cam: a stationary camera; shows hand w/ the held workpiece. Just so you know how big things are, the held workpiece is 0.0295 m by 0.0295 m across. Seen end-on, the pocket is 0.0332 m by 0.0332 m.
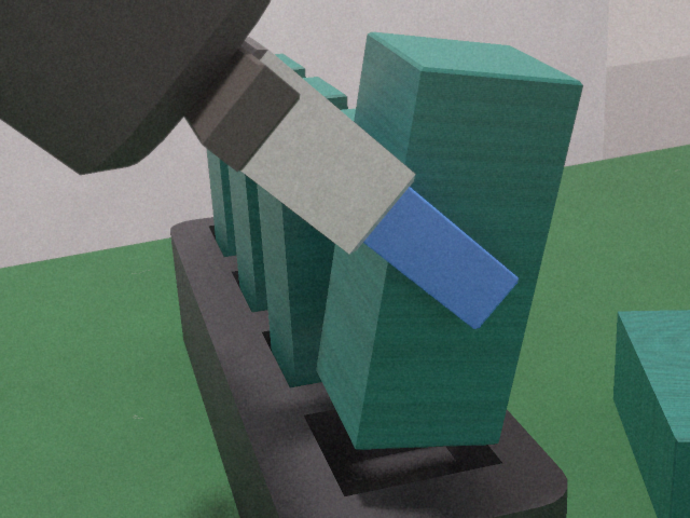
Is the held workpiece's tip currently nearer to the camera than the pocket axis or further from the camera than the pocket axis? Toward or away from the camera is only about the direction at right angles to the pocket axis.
Nearer
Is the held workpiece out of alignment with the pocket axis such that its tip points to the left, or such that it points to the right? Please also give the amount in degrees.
11° left
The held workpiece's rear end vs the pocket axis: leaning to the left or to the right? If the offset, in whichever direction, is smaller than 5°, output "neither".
Right
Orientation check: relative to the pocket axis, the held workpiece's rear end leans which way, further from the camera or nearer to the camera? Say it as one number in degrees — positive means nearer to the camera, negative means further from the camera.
1
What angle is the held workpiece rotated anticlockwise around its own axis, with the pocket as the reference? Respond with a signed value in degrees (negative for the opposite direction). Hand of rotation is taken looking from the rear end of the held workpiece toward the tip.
0
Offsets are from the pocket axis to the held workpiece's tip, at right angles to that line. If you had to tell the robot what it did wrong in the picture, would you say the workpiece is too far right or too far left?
I'd say it's too far right.
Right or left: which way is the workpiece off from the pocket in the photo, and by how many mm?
Right, 1.3 mm
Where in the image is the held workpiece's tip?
x=403, y=407
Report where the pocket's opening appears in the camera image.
x=398, y=438
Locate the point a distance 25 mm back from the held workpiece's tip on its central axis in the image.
x=424, y=297
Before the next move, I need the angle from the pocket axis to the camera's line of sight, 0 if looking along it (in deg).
59
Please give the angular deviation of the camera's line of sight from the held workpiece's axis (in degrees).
60
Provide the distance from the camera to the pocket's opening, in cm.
21.4 cm
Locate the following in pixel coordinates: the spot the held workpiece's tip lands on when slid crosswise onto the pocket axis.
x=396, y=395
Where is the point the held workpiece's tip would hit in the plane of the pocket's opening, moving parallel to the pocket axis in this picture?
x=404, y=451
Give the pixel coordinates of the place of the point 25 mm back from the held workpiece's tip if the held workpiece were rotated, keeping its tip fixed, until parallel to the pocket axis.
x=399, y=294
